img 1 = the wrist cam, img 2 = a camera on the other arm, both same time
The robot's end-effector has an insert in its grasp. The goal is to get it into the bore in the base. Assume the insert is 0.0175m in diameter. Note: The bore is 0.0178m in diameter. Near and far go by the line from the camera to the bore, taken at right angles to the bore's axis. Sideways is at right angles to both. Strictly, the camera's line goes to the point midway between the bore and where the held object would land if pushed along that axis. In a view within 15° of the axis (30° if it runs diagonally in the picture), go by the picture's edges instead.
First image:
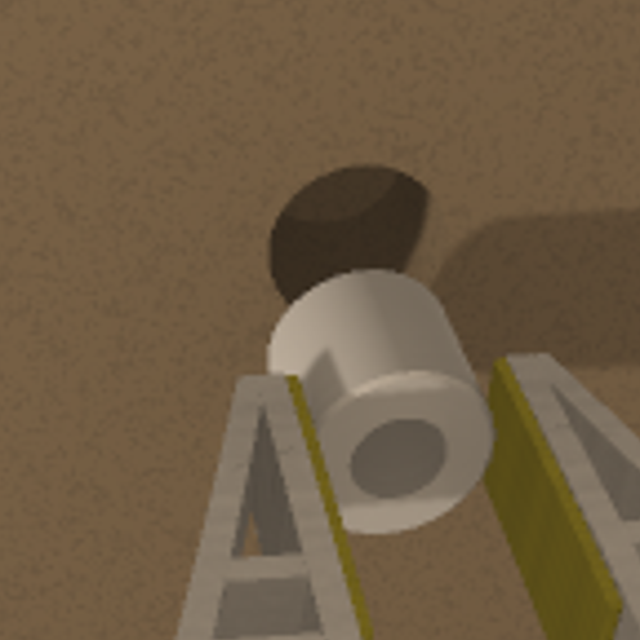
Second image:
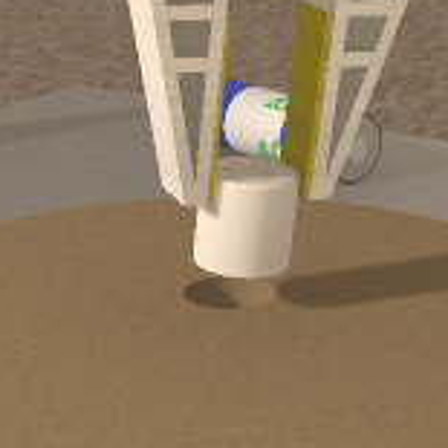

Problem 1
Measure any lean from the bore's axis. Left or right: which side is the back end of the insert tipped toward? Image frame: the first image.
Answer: Right
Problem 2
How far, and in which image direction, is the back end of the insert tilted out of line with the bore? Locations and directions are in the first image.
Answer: 3.2° to the right
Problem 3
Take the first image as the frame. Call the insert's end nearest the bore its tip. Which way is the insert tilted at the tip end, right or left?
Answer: Left
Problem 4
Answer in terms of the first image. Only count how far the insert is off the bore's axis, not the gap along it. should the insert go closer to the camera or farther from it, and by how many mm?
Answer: closer to the camera, 5.9 mm
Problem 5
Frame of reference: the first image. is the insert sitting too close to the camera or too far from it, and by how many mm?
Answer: too far from the camera, 5.9 mm
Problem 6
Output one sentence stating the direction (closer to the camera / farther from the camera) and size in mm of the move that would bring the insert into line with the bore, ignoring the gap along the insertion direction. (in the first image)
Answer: Move it 5.9 mm closer to the camera.
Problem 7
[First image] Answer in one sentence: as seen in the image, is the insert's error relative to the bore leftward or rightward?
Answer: Its error is leftward.
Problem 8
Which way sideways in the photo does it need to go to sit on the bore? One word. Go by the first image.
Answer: right
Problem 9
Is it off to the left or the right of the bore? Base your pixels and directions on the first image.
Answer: left
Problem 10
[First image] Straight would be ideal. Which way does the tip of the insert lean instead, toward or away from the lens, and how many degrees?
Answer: Toward the lens, 3.8°
